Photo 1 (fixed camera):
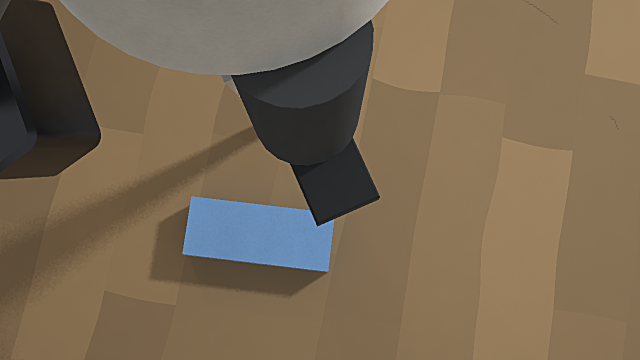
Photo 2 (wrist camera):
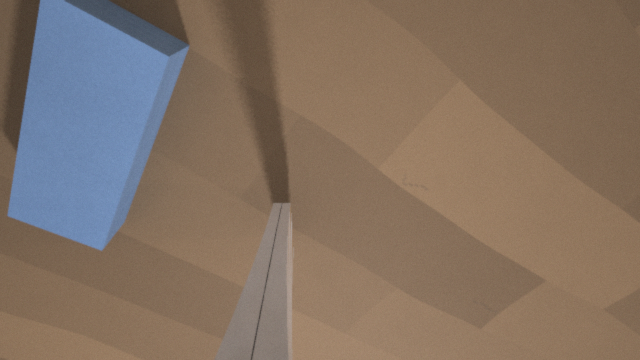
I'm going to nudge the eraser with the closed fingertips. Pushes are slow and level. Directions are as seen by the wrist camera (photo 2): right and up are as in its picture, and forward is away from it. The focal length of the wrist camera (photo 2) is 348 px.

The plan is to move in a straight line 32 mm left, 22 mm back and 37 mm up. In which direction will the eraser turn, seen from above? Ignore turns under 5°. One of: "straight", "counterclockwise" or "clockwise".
counterclockwise
